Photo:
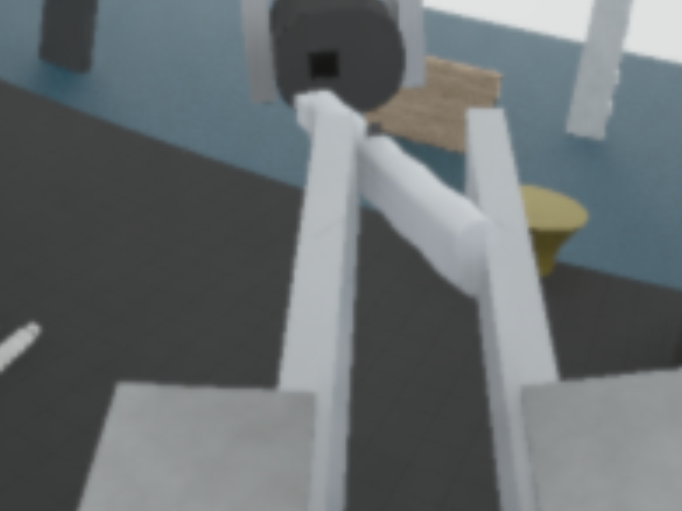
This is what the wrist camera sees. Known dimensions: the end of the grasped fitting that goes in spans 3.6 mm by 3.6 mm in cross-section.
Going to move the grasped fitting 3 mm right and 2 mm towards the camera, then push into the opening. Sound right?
Not yet. Tilt the grasped fitting's back end 12° left and 5° away from the camera, pivoting on its tip. Then make that move, and push it straight in.

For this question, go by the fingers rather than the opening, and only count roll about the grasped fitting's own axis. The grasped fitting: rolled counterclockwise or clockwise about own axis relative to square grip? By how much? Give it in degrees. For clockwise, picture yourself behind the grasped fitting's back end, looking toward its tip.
Hard to tell from this view: somewhere between 6° clockwise and 29° counterclockwise. A closer look or another angle would help.
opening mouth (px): x=324, y=65
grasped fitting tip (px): x=309, y=106
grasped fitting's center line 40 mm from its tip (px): x=432, y=217
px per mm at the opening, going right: 7.1
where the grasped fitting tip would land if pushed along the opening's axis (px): x=303, y=82
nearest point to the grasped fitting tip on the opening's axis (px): x=331, y=88
